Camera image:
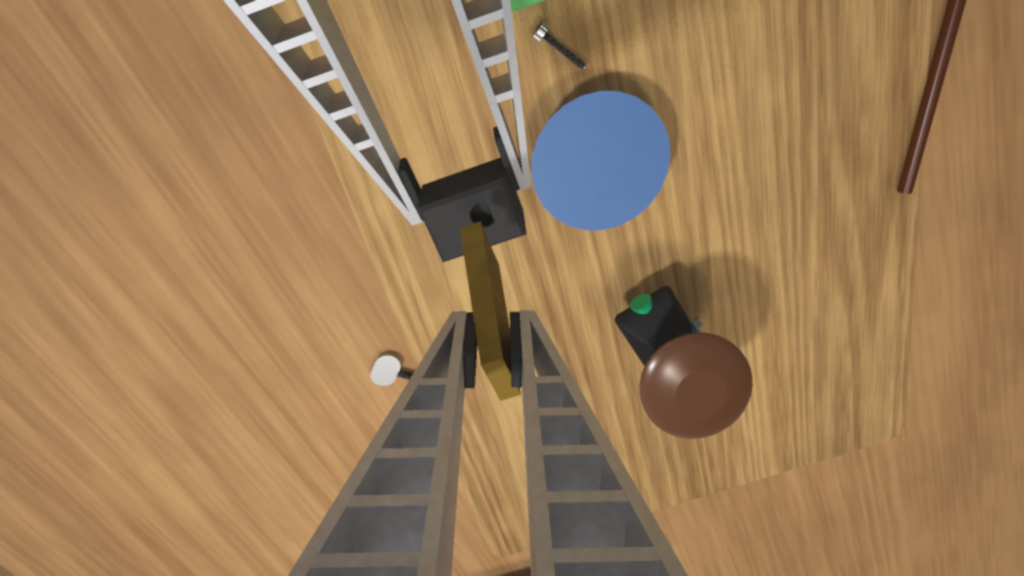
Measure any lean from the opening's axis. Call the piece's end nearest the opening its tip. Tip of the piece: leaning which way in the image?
Left
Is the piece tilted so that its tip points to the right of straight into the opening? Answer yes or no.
no
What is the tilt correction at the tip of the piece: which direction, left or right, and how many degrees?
Right, 6.1°
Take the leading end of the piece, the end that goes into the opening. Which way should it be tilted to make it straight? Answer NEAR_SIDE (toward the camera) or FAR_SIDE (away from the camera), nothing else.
FAR_SIDE
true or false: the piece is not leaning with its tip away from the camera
true
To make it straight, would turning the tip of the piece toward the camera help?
No
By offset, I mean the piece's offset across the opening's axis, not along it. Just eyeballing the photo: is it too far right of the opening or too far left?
It's too far left.
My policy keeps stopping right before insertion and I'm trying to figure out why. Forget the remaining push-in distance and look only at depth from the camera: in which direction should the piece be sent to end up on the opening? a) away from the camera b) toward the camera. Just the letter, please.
a
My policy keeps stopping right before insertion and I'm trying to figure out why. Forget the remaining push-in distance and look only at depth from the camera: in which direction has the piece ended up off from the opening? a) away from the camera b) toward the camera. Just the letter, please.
b
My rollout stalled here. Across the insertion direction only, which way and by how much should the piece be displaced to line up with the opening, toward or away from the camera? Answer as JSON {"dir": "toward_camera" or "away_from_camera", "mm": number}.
{"dir": "away_from_camera", "mm": 1.9}
